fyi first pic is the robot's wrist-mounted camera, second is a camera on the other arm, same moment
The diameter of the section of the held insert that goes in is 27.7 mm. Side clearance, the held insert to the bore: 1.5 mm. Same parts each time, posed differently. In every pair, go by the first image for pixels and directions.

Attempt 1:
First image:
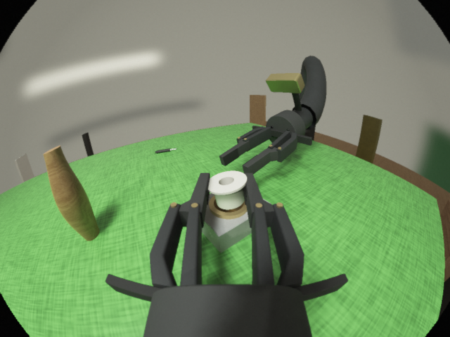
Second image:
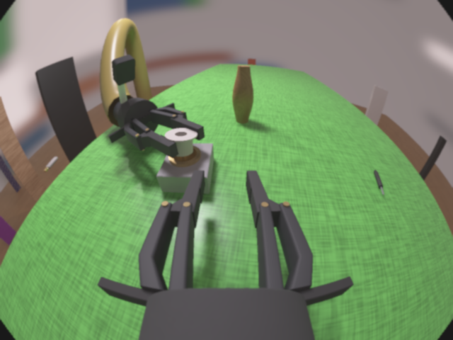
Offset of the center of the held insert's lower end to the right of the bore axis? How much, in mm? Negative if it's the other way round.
2

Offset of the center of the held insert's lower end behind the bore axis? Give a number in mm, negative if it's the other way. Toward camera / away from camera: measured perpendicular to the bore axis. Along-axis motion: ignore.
-2

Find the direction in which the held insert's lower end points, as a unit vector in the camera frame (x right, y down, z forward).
[0.19, 0.87, 0.45]

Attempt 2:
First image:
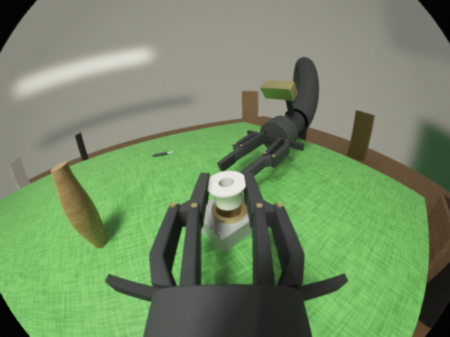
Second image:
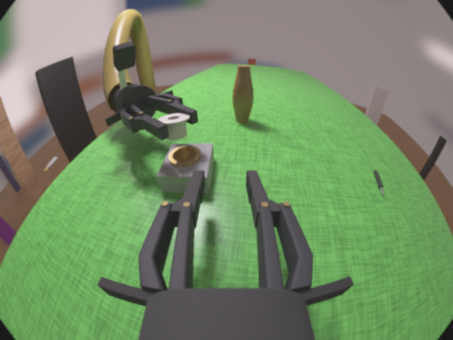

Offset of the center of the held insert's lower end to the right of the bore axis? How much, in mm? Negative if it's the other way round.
0

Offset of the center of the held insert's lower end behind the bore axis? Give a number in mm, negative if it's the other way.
-12

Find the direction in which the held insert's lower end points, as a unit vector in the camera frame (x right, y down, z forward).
[0.12, 0.83, 0.54]

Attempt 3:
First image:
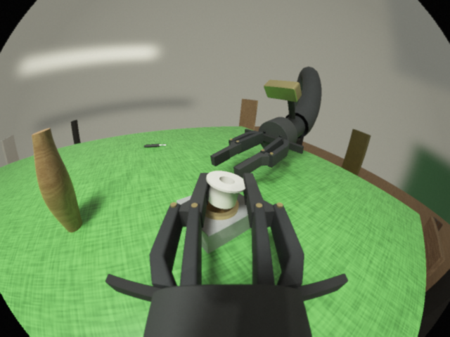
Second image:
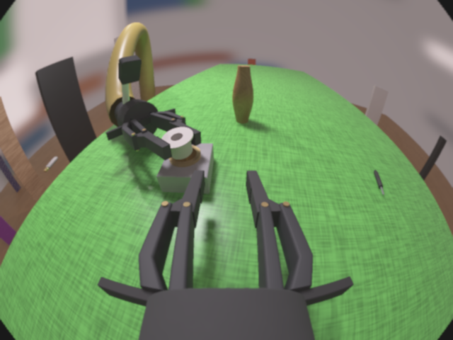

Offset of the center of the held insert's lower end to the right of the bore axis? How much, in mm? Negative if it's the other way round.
3

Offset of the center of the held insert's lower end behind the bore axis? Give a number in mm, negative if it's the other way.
-1

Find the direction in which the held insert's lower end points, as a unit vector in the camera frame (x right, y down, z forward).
[-0.23, 0.89, 0.39]

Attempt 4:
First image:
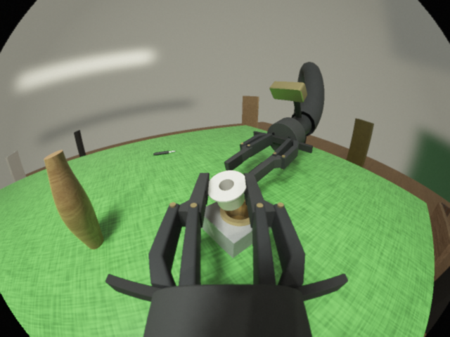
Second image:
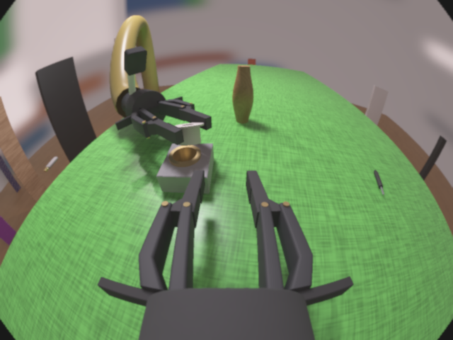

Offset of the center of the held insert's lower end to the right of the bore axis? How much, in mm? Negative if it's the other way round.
-9

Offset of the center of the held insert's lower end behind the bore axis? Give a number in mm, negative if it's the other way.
1

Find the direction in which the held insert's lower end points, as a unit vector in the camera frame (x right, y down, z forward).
[0.21, 0.72, 0.66]

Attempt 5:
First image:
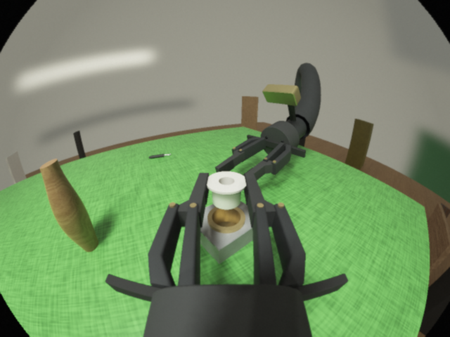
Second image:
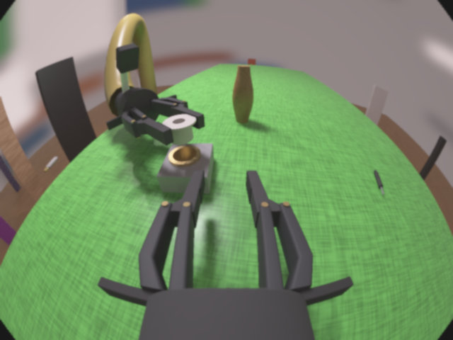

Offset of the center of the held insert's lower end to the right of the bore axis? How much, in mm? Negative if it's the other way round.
0

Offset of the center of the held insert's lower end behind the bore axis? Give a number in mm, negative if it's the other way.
0

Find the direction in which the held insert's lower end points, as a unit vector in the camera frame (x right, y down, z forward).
[-0.01, 0.89, 0.46]

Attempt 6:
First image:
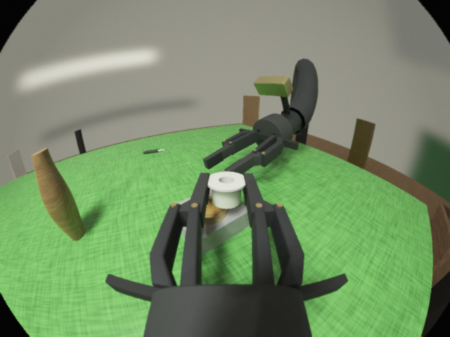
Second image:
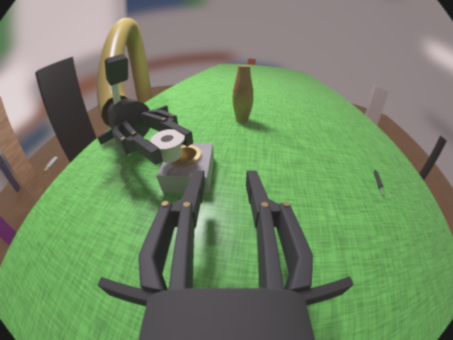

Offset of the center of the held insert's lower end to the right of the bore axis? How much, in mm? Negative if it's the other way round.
19

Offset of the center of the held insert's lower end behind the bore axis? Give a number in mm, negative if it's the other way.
-2

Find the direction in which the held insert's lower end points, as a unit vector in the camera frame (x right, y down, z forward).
[0.00, 0.92, 0.40]
